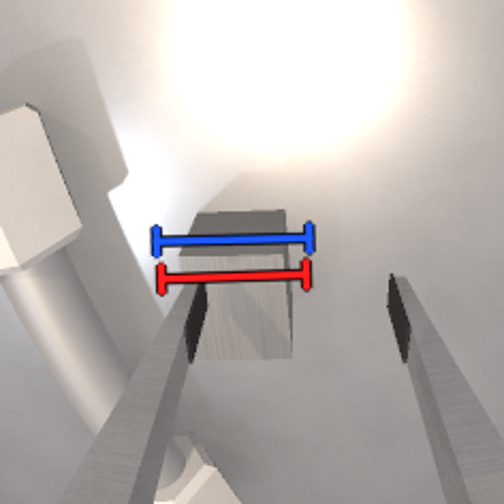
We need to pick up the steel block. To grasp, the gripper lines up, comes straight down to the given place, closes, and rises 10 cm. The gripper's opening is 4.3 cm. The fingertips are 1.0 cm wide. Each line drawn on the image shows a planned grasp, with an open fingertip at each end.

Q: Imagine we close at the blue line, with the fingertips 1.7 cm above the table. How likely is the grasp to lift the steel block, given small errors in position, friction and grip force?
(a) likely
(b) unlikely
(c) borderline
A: a
